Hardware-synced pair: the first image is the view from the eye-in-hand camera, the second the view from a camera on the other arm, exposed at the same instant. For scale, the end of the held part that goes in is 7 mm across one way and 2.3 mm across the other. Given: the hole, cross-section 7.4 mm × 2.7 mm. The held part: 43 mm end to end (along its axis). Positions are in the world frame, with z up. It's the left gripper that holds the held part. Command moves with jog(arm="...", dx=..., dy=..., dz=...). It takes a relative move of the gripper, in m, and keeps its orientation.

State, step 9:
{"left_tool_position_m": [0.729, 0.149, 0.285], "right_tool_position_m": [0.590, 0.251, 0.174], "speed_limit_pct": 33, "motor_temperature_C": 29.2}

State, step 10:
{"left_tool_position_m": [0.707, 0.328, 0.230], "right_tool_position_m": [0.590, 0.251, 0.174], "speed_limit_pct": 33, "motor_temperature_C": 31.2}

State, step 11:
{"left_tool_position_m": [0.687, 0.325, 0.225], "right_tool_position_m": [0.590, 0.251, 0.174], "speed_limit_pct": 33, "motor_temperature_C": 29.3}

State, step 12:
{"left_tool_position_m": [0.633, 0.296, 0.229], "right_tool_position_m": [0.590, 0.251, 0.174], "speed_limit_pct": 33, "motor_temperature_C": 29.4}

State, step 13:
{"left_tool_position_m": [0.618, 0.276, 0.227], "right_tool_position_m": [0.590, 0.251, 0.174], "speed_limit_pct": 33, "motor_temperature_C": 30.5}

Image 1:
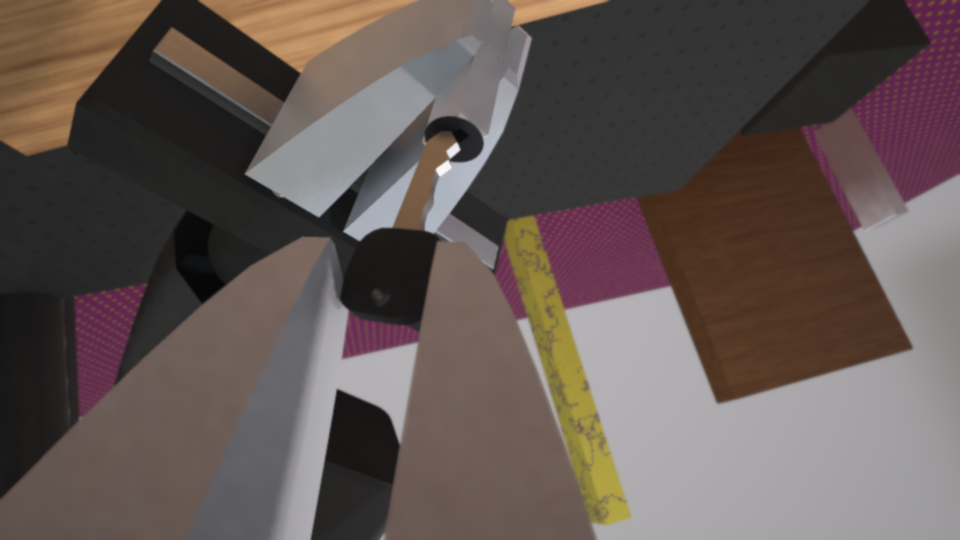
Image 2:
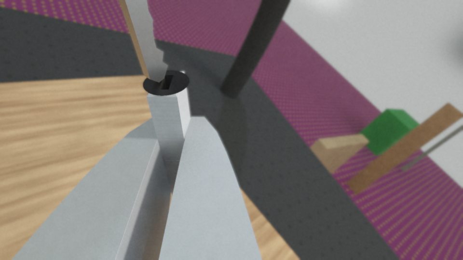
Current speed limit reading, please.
33%
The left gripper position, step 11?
[0.687, 0.325, 0.225]
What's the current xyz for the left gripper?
[0.618, 0.276, 0.227]
